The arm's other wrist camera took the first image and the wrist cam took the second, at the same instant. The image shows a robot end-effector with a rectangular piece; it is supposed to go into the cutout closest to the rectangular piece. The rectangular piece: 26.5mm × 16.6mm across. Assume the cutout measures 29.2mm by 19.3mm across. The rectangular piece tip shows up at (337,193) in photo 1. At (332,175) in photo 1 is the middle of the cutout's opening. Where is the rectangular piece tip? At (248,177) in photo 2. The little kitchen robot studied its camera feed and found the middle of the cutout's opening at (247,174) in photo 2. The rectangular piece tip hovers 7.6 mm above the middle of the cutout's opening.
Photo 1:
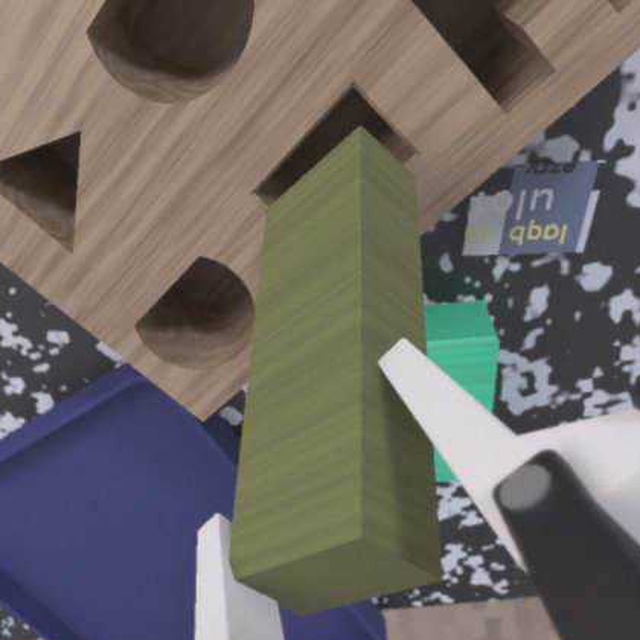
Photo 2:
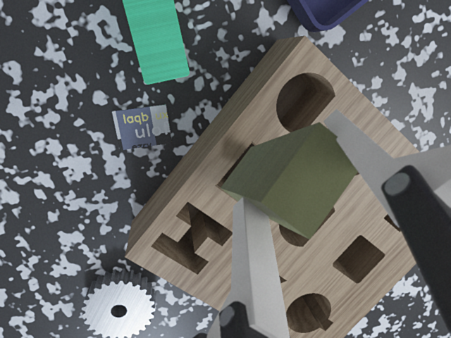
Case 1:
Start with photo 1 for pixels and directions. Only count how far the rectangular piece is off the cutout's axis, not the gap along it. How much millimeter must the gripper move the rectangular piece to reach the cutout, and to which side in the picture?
1.2 mm to the left
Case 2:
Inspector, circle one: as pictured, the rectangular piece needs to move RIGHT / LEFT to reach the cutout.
Left
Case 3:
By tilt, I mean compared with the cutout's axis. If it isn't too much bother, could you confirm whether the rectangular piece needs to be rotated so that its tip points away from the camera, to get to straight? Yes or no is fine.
Yes
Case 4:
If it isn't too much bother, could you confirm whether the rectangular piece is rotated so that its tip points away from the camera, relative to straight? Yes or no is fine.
No
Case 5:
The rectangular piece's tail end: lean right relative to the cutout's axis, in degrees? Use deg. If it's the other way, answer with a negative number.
-1
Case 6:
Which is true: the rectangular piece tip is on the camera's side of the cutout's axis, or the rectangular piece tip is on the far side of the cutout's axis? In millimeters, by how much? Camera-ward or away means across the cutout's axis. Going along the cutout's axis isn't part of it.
far side, 1.6 mm
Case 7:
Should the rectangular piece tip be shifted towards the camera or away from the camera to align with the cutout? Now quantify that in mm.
towards, 1.6 mm
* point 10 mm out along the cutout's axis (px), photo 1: (332,190)
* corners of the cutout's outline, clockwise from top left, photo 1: (353,87), (415,154), (313,251), (254,194)
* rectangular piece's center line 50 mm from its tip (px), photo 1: (333,378)
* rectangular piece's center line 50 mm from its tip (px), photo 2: (275,178)
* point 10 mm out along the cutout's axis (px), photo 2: (251,181)
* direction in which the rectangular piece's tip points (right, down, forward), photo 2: [-0.13, 0.01, 0.99]
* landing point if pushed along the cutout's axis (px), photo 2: (245,172)
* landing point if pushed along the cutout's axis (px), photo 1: (337,182)
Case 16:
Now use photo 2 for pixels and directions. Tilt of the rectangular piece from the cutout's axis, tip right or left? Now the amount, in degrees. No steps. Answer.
right, 1 deg
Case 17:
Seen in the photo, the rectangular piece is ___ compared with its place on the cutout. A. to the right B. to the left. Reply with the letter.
B
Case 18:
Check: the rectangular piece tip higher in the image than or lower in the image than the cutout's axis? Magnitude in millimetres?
higher, 1.4 mm
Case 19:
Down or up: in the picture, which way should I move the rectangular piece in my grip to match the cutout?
down
